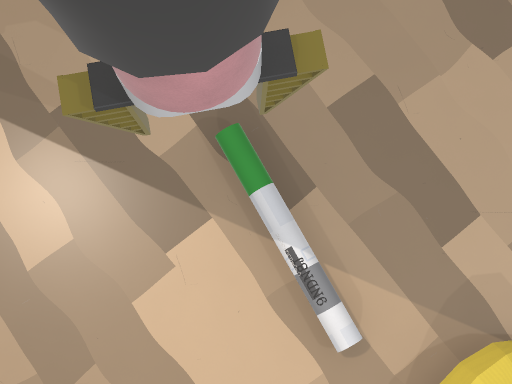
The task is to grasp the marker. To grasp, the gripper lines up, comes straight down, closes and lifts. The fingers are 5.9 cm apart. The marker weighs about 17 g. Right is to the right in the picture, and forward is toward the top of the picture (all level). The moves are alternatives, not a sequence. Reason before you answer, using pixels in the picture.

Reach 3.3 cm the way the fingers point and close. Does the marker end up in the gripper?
Open fingertips: [157, 140] and [257, 122]
Their height above the table: 0.9 cm
Way in: clear.
The fingers overlap it by 0.7 cm from their tips.
They only catch its edge, so the first finger pushes it aside.
Answer: No.

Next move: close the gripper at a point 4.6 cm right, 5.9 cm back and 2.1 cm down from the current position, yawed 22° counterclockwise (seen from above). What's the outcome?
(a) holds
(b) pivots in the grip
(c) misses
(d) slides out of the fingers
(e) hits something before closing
Open fingertips: [243, 259] and [333, 202]
Their height above the table: 2.1 cm
Way in: clear.
Between the pads: nothing. They close 0.5 cm short of it.
Answer: c

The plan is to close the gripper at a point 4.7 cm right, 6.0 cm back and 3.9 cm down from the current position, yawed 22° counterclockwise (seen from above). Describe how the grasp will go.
Open fingertips: [245, 263] and [332, 208]
Their height above the table: 0.3 cm
Way in: clear.
The fingers overlap it by 1.3 cm from their tips.
Width at the pads: 1.5 cm
Once gripped, the pads press on it head-on.
Weight: about 17 g
Center of mass: [287, 235], 0.1 cm horizontally from the middle of where it's gripped
The pads can hold that.
Answer: It's held firmly, and lifts cleanly.
